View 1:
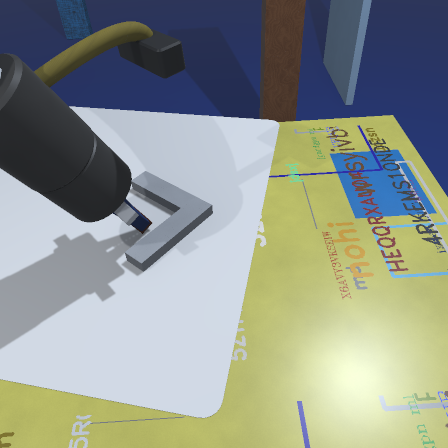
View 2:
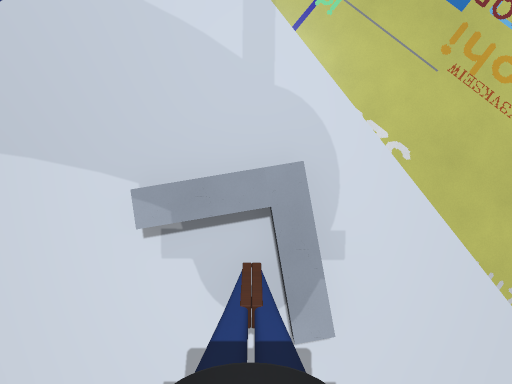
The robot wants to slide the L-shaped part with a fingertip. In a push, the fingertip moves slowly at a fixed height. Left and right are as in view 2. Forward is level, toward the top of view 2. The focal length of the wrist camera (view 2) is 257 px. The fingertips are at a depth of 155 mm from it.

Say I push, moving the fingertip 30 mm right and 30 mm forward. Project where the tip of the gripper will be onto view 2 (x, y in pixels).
[301, 222]

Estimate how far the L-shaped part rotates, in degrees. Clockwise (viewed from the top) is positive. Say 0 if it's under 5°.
-22
